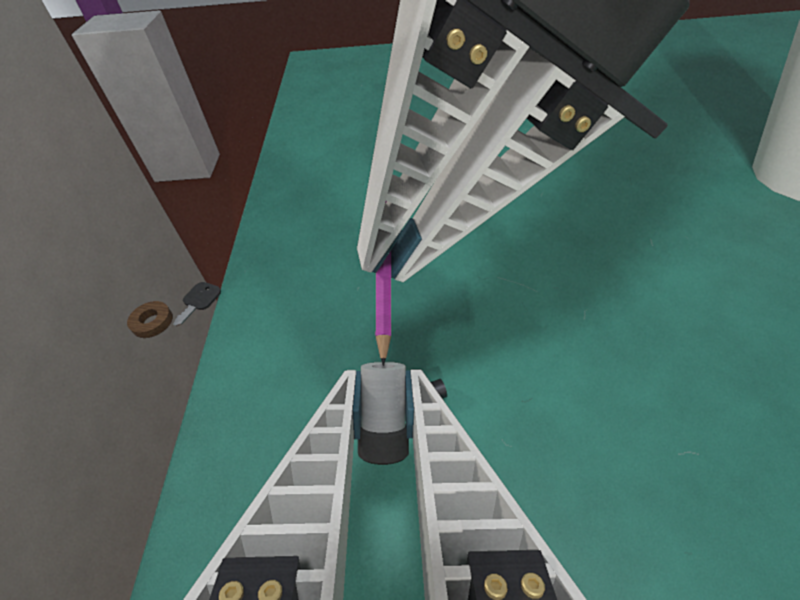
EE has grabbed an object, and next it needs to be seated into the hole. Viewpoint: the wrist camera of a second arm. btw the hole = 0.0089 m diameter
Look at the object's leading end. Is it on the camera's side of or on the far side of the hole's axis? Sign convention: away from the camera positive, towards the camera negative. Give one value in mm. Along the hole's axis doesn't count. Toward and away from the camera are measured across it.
-0.1
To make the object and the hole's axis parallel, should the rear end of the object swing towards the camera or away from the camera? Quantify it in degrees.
Towards, 22°
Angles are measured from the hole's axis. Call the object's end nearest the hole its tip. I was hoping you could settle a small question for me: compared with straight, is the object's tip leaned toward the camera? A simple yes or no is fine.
Yes
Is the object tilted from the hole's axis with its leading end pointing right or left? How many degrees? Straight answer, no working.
0°
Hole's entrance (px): (383, 366)
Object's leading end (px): (383, 365)
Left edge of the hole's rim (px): (371, 366)
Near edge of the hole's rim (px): (383, 368)
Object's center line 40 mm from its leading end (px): (383, 271)
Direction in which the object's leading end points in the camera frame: [0.01, 0.94, -0.34]
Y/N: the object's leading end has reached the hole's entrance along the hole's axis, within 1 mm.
Yes
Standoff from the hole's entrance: 0.2 mm
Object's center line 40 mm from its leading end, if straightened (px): (383, 262)
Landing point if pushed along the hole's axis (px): (383, 366)
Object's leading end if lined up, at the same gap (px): (383, 365)
